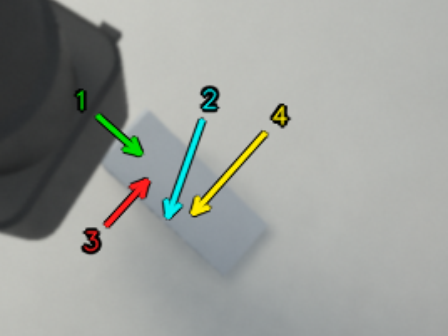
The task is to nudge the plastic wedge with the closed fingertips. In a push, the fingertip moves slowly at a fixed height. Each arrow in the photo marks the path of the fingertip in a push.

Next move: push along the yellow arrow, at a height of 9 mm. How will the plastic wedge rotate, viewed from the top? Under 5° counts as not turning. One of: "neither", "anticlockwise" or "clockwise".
clockwise
